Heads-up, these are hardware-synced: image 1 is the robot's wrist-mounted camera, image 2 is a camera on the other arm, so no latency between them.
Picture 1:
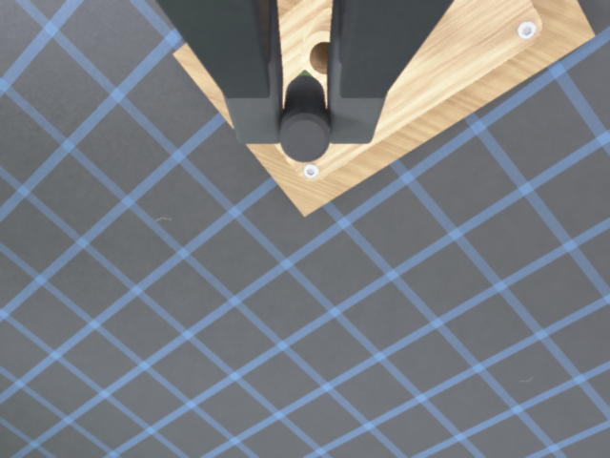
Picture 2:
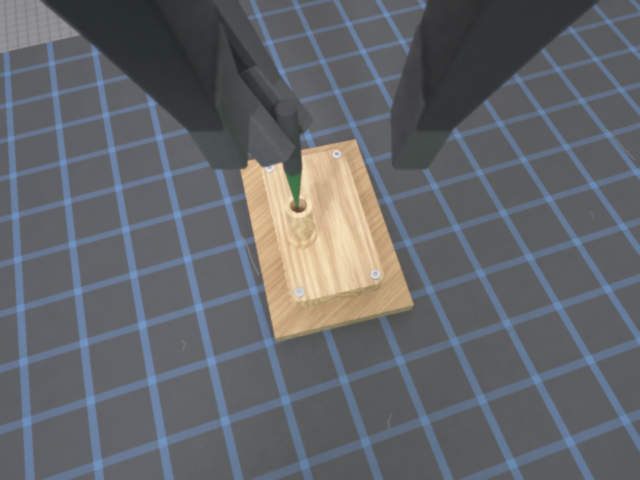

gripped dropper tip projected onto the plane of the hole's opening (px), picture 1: x=308, y=64
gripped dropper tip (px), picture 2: x=297, y=205
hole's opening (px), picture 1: x=325, y=58
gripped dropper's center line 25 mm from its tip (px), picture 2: x=293, y=172
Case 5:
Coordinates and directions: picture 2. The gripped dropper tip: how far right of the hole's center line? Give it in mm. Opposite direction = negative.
-0.6
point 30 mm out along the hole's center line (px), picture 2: x=295, y=173
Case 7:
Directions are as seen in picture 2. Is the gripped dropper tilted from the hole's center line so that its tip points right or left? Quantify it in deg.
0.7° right
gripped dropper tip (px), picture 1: x=304, y=72
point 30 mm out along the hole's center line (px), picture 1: x=316, y=86
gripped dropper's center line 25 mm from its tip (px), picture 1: x=304, y=92
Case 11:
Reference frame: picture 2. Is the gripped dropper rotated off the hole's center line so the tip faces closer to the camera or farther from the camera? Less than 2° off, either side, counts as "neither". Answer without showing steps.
closer
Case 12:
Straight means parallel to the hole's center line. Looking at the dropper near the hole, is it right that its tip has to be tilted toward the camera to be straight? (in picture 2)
No
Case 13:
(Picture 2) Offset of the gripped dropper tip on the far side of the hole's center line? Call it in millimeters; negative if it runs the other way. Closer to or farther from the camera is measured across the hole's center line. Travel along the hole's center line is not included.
-5.4
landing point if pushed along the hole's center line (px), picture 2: x=298, y=214
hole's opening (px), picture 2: x=298, y=205
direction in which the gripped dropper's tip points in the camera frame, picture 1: [0.00, -0.42, 0.91]
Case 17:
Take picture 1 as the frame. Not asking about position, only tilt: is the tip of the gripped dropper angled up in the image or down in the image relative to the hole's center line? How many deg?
4.0° down
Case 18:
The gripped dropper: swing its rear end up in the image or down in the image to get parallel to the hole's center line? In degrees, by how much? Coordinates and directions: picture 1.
4.0° down
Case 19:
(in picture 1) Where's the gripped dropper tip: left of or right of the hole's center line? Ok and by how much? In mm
5.0 mm left
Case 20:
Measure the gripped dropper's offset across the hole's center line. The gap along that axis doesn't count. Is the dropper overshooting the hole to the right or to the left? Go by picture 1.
left
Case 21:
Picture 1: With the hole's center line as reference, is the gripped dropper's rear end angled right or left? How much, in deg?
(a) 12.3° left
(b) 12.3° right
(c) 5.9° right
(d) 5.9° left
c
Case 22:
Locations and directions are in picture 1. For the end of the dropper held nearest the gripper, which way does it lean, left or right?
right
